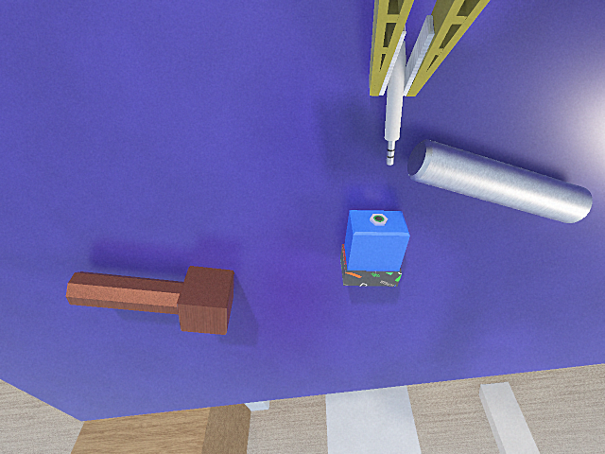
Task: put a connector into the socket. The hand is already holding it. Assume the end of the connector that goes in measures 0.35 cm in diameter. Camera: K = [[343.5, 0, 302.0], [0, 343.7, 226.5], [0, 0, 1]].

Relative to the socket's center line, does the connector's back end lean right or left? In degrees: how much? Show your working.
Tip at (389, 163)
30 mm back along its center line: (394, 103)
If it were straight, that would be at (403, 102)
The difference has a component of 8.4 px left
At about 2.4 px/mm, that's 8.4 / 2.4 = 3.5 mm
Its back end leans asin(3.5 / 30) = 7° that way, so its tip points right
Final answer: left, 7°
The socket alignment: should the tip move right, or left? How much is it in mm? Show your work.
Tip at (389, 163), socket at (378, 218)
Gap along the axis ≈ 34.6 mm
Pushed straight in, it lands at (377, 218)
Its miss has a component of 1.0 px left
Scale that way ≈ 1.85 px/mm
Offset = 1.0 / 1.85 = 0.5 mm
Final answer: right, 0.5 mm
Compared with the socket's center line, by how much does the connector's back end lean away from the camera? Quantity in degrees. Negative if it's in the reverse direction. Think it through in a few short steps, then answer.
Tip at (389, 163)
30 mm back along its center line: (394, 103)
If it were straight, that would be at (403, 102)
The difference has a component of 1.1 px toward the camera
At about 0.91 px/mm, that's 1.1 / 0.91 = 1.2 mm
Its back end leans asin(1.2 / 30) = 2° that way, so its tip points away from the camera
Final answer: -2
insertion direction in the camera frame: [-0.02, 0.74, 0.67]
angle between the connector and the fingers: 31°
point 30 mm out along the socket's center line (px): (389, 172)
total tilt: 7°
